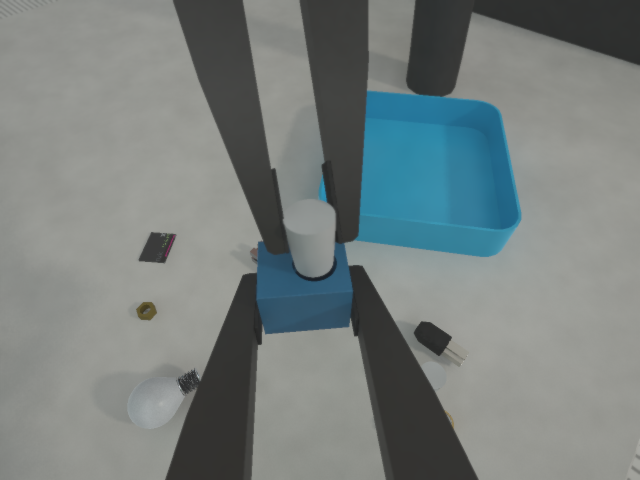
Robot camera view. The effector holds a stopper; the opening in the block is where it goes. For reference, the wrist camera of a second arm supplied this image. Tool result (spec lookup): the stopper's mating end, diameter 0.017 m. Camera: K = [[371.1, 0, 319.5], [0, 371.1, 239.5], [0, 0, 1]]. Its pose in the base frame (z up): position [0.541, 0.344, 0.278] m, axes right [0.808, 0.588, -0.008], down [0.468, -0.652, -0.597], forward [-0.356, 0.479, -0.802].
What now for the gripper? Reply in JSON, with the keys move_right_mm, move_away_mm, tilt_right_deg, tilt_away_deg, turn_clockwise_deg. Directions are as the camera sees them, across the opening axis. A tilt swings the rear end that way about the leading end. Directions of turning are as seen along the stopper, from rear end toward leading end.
{"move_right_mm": 0.2, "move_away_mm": 0.0, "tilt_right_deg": 3, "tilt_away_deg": -3, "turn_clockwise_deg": 0}

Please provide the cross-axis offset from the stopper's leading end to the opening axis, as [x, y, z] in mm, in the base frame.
[0.1, 0.1, 0.0]

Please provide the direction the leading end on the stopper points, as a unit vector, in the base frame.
[0.11, -0.07, -0.99]

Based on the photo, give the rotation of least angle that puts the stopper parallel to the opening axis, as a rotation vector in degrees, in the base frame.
[0, 4, 0]

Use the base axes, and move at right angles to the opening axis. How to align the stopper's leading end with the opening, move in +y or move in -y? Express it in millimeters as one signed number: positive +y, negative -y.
0
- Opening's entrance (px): (314, 263)
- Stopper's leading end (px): (313, 262)
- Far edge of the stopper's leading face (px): (313, 248)
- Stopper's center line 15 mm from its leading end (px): (311, 235)
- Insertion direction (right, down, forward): [0.01, 0.66, 0.75]
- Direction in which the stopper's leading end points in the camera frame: [0.06, 0.69, 0.72]

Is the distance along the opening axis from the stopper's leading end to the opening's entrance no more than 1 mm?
Yes
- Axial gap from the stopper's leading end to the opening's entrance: 1 mm
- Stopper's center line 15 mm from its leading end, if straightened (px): (313, 236)
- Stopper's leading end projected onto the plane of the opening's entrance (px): (314, 263)
